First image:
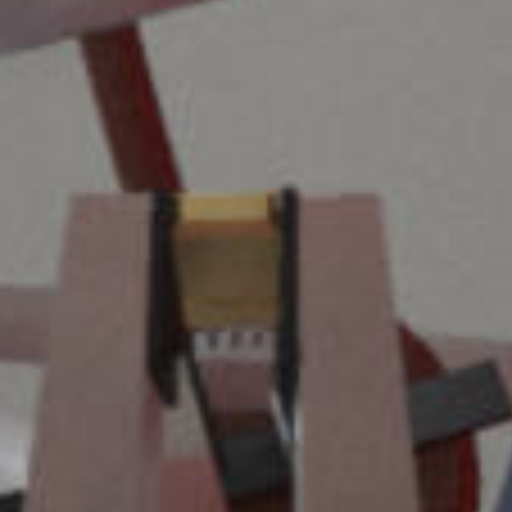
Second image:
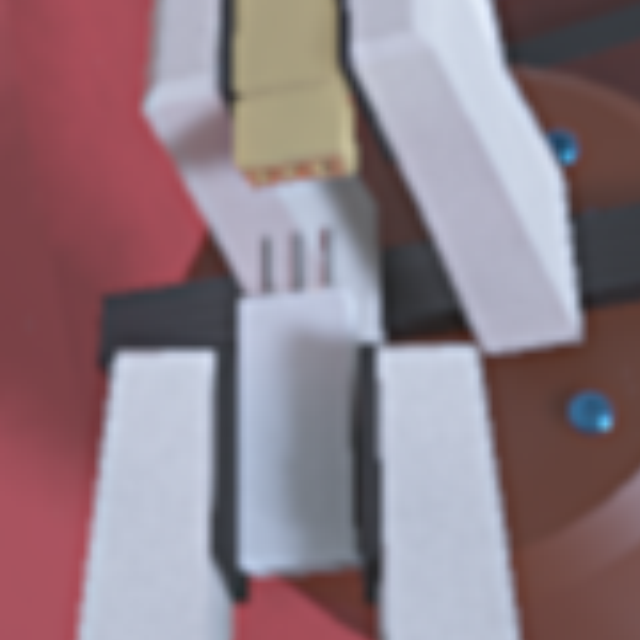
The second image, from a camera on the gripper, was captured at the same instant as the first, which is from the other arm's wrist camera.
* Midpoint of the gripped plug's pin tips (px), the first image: [233, 327]
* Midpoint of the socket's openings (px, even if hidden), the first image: [233, 309]
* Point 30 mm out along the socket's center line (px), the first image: [240, 391]
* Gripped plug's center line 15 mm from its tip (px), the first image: [238, 369]
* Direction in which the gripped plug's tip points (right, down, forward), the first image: [-0.01, -0.60, -0.80]
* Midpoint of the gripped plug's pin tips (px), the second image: [296, 234]
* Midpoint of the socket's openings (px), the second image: [294, 172]
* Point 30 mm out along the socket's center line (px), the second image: [302, 524]
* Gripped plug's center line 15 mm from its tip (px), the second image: [299, 409]
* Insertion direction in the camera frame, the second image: [-0.03, -0.84, 0.54]
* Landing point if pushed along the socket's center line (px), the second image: [295, 171]
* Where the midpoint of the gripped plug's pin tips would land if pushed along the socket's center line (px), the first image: [232, 308]
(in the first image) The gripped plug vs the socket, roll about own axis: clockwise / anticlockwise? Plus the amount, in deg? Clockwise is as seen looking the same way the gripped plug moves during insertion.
0°
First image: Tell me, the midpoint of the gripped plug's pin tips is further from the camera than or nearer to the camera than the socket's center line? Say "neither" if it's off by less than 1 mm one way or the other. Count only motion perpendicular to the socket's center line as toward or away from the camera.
neither
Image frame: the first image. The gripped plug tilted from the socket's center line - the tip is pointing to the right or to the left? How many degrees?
0°
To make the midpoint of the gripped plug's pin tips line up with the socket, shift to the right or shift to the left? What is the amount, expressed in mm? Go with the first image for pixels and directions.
0.1 mm right
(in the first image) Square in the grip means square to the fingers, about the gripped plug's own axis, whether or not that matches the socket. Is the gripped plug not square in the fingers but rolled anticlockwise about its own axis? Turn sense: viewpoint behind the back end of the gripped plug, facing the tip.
Yes
